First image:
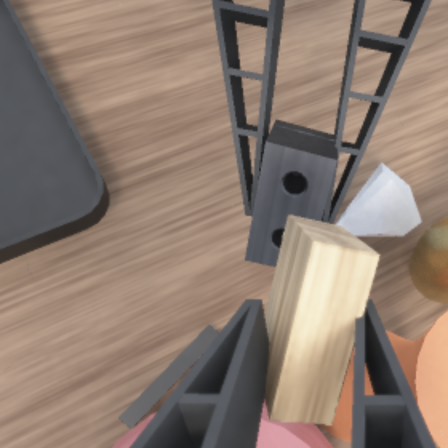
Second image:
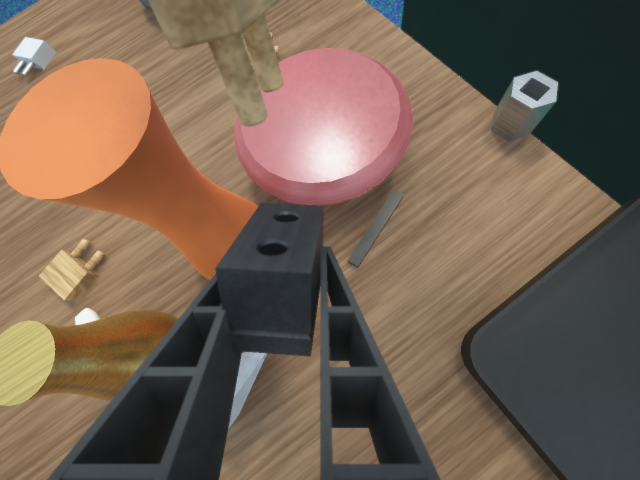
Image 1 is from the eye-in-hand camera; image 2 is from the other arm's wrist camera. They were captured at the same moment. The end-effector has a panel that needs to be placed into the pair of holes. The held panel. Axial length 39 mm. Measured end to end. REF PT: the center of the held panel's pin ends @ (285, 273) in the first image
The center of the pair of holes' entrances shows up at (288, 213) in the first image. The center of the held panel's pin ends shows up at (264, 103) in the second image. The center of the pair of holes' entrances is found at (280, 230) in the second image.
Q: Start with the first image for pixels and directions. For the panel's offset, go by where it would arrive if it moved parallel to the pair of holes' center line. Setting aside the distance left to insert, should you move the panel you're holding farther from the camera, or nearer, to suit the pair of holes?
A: Nearer
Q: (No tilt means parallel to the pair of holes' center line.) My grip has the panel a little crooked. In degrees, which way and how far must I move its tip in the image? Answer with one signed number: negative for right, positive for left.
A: -12°
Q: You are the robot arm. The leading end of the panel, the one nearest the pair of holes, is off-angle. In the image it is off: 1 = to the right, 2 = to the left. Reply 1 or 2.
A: 2
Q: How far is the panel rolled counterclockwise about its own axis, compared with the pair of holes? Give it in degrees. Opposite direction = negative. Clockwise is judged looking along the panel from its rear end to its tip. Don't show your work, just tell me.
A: -2
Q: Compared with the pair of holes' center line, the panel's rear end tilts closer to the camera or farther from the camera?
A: Closer
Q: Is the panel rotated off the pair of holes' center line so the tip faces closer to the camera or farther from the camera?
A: Farther
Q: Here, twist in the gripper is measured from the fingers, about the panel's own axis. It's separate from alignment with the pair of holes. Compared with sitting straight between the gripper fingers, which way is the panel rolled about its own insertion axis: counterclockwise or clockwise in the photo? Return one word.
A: clockwise
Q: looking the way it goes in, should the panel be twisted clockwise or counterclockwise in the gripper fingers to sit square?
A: counterclockwise
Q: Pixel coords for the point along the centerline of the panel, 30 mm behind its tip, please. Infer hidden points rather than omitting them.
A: (312, 320)
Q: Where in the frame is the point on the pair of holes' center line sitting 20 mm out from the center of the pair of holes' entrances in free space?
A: (280, 246)
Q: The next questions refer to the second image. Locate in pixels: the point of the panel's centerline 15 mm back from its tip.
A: (236, 18)
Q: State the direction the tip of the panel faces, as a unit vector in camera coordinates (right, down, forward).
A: [0.21, 0.71, 0.68]
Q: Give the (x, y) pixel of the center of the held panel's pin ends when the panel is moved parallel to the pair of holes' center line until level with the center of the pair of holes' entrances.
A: (272, 226)
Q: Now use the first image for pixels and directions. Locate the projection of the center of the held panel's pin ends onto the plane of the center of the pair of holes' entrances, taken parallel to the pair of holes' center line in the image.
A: (295, 220)
